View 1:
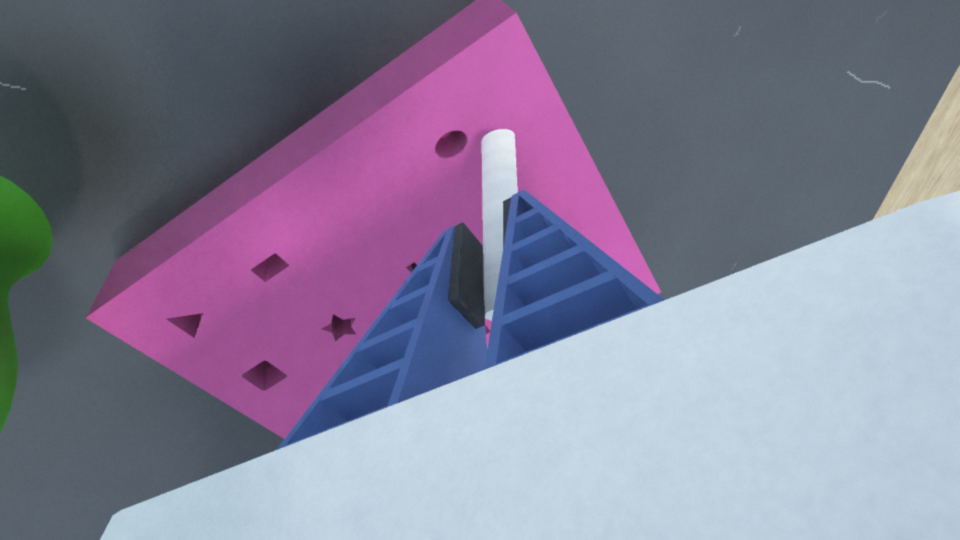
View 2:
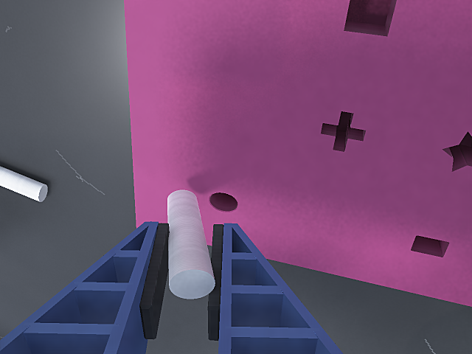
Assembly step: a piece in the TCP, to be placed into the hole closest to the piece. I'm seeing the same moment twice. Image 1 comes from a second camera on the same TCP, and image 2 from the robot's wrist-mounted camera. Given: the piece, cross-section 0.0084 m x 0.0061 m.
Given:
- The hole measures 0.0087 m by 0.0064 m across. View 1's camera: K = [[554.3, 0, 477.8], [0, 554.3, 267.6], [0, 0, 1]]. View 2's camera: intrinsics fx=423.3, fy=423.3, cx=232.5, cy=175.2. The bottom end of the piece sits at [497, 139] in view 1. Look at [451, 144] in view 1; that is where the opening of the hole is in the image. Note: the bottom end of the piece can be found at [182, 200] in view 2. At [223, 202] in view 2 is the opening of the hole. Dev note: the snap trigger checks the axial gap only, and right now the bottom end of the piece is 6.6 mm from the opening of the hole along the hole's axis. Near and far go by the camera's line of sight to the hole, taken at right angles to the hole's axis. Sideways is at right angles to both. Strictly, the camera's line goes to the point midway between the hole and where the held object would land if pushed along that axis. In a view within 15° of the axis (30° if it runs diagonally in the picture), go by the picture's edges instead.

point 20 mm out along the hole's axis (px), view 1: [467, 181]
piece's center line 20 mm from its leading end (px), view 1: [500, 207]
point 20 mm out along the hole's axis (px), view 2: [202, 244]
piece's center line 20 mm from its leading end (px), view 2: [185, 227]
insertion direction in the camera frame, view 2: [0.25, -0.48, 0.84]
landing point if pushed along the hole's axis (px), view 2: [190, 188]
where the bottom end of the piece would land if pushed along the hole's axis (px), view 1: [491, 128]
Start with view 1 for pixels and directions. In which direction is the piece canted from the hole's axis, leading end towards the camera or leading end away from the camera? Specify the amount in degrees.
18 degrees towards
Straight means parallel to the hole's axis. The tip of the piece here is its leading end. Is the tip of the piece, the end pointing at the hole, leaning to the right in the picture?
Yes
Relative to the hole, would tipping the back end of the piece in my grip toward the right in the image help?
Yes
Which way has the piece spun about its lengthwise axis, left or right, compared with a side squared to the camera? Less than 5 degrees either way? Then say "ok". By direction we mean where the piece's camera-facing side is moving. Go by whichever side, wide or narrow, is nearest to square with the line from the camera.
left
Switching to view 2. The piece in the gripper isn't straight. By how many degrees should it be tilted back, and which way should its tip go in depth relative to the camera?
23°, tip toward the camera
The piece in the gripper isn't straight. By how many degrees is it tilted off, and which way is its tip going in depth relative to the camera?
23°, tip away from the camera
